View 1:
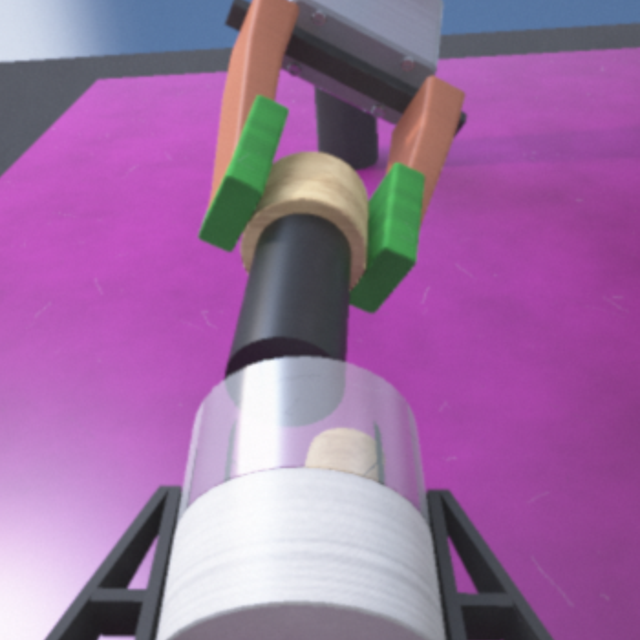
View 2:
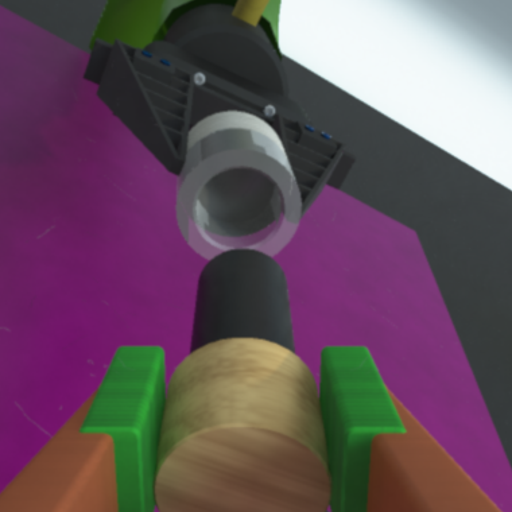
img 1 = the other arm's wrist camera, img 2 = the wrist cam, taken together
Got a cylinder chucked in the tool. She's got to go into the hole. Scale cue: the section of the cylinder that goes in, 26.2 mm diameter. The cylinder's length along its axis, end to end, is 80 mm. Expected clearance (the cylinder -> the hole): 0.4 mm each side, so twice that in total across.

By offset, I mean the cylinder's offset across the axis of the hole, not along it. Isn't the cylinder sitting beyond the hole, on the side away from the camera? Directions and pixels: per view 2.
Yes

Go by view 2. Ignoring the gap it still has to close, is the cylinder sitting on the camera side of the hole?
No

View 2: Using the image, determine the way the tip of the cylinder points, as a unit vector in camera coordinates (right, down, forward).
[0.00, -0.51, 0.86]

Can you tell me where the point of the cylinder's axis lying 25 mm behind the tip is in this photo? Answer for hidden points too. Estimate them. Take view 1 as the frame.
(294, 314)

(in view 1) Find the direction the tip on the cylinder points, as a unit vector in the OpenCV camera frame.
[-0.07, 0.61, -0.79]

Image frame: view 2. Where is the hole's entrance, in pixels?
(239, 210)

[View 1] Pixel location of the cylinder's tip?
(284, 384)

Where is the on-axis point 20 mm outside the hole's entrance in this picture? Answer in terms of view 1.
(306, 364)

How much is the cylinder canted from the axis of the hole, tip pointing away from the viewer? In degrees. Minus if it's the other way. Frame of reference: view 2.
0.5

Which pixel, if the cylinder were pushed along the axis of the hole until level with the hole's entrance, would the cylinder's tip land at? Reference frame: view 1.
(279, 483)

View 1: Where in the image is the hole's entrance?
(305, 439)

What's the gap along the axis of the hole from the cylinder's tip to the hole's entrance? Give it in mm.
27.1 mm

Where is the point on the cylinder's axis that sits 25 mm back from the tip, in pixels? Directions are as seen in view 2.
(242, 335)

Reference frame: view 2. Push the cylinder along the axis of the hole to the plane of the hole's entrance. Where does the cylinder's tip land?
(236, 248)

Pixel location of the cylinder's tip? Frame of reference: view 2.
(242, 288)

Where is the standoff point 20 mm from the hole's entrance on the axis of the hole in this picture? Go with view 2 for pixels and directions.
(243, 237)

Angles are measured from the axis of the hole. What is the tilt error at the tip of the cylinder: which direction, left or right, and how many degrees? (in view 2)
Right, 3.9°
